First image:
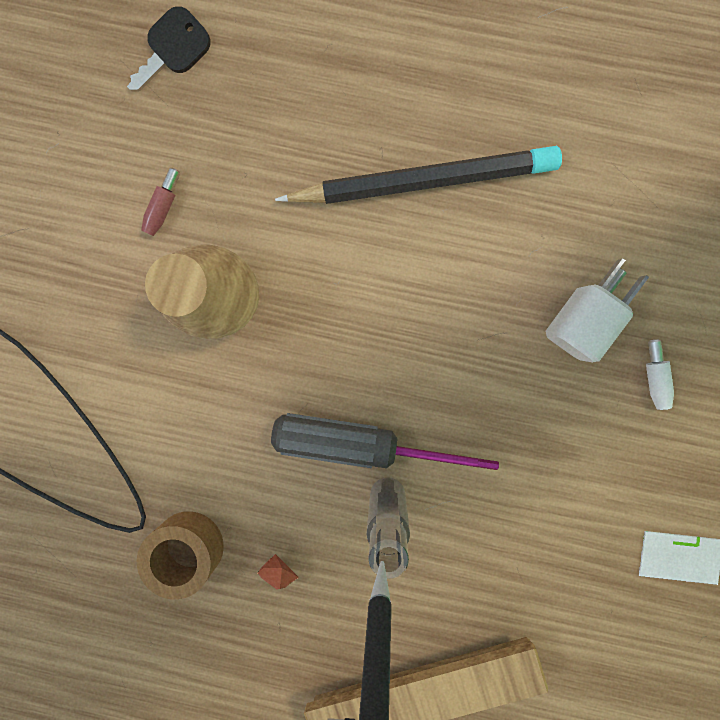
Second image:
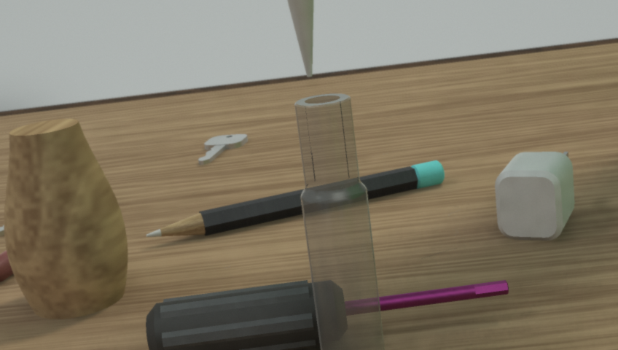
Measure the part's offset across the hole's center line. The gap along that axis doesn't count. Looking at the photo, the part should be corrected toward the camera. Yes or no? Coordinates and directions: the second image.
Yes
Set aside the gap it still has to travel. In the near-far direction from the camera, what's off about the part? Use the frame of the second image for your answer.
It's too far from the camera.
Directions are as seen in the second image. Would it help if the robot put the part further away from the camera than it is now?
No
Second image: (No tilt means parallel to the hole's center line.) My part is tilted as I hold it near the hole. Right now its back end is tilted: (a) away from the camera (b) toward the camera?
b
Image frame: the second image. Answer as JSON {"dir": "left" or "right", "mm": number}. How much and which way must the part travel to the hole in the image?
{"dir": "right", "mm": 2.5}
